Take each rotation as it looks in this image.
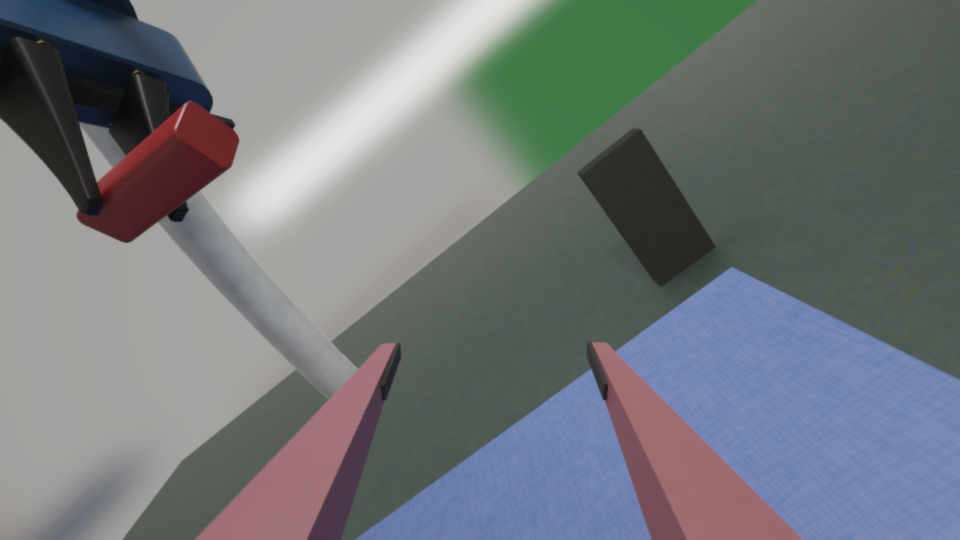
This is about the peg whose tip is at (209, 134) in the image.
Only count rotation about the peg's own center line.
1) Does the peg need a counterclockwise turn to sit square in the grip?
yes
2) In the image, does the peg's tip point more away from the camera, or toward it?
toward
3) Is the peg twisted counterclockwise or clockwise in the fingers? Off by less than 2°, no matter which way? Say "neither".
clockwise
